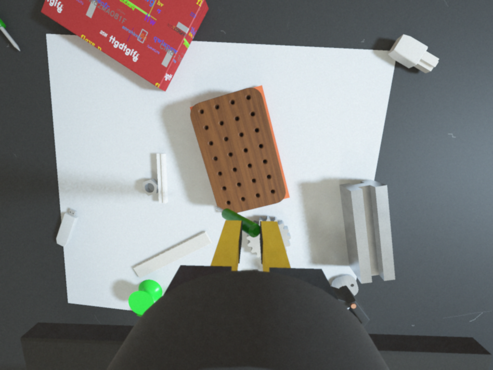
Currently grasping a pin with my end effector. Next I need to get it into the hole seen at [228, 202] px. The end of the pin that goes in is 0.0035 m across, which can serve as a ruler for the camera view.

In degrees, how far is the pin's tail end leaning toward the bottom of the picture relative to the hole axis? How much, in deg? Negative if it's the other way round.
-3
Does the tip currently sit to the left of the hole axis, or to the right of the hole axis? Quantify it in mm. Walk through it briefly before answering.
Tip at (215, 206), hole at (228, 202)
Gap along the axis ≈ 10.1 mm
Pushed straight in, it lands at (217, 203)
Its miss has a component of 11.1 px left
Scale that way ≈ 1.01 px/mm
Offset = 11.1 / 1.01 = 11.0 mm
Answer: 11.0 mm left
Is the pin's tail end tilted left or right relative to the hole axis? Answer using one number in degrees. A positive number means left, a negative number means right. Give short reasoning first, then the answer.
Tip at (215, 206)
50 mm back along its center line: (237, 220)
If it were straight, that would be at (201, 226)
The difference has a component of 34.5 px right
At about 1.35 px/mm, that's 34.5 / 1.35 = 25.6 mm
Its tail end leans asin(25.6 / 50) = 31° that way, so its tip points left
Answer: -31
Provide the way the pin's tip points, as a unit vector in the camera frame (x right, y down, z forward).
[-0.45, -0.11, 0.89]
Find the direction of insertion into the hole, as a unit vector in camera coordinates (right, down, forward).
[0.07, -0.18, 0.98]
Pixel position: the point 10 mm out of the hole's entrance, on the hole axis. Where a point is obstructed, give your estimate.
(226, 205)
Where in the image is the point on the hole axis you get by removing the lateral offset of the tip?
(226, 205)
